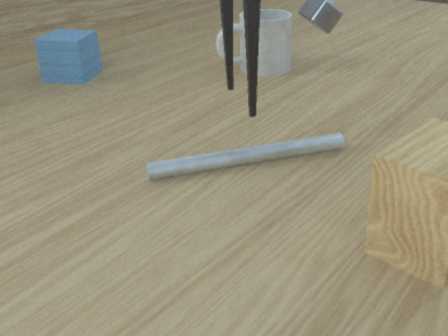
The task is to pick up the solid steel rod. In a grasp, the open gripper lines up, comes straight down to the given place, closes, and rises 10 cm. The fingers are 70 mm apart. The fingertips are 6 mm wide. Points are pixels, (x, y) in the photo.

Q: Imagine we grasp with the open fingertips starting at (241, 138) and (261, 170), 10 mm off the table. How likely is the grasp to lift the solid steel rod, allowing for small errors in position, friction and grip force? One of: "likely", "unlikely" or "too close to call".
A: too close to call
